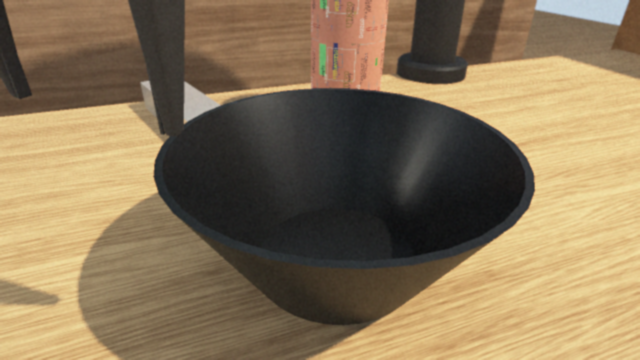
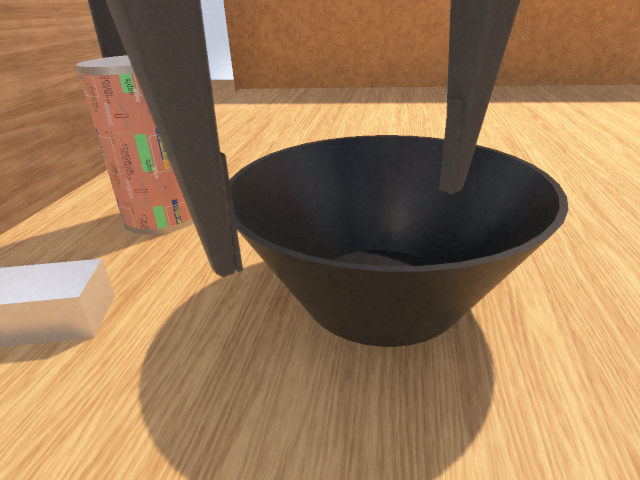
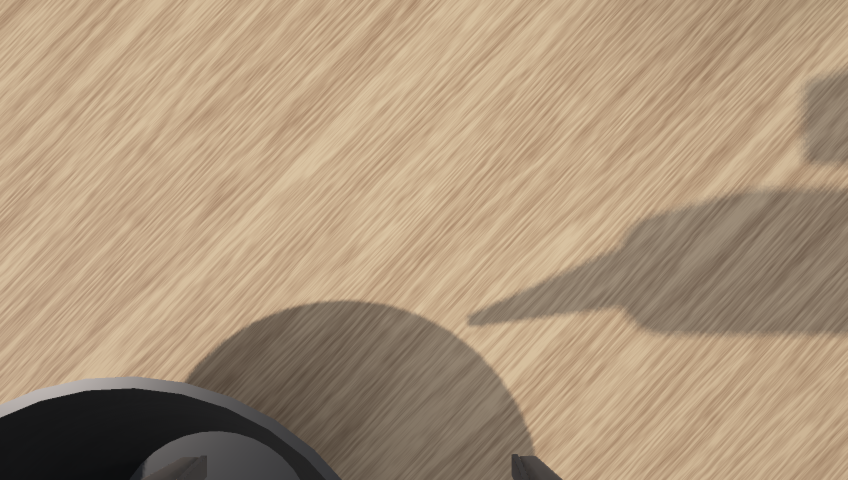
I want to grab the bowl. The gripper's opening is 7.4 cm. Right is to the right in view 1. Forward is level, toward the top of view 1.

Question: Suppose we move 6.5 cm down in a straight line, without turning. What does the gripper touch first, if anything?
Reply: The bowl
